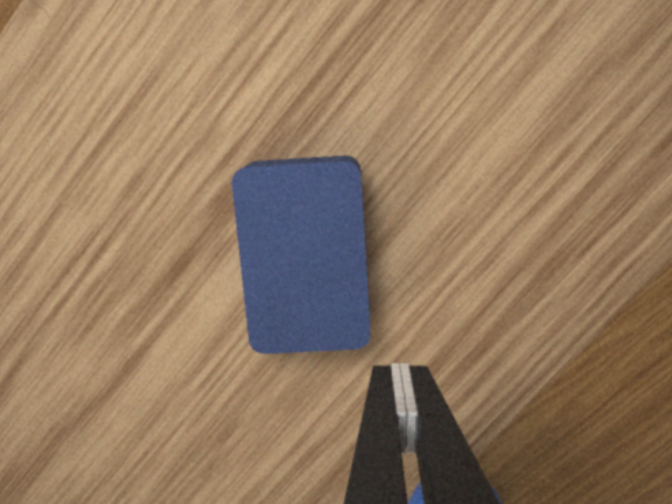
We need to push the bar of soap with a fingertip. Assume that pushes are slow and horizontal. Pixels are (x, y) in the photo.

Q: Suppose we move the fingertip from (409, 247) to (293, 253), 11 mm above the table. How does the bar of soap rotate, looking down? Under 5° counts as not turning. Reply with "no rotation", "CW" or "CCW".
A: no rotation
